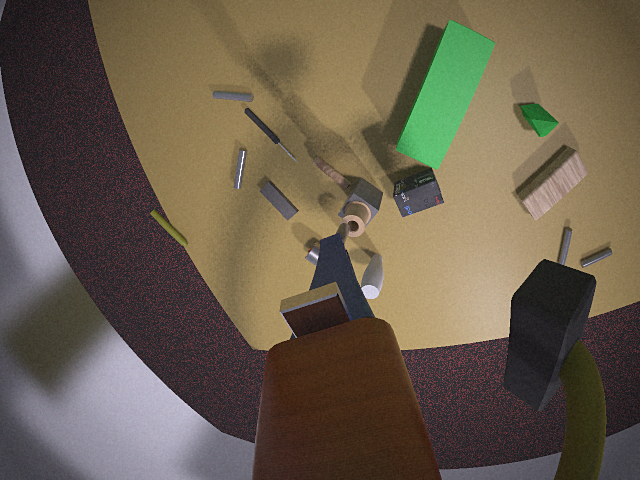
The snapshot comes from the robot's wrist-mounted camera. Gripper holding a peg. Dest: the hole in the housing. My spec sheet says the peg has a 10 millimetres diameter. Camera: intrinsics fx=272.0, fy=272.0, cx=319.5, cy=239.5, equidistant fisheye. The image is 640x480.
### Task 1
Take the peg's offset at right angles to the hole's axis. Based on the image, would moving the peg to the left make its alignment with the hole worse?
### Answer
Yes
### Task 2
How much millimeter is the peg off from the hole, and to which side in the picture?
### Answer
5 mm to the left
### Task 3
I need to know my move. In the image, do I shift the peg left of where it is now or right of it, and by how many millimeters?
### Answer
Right of it, 5 mm
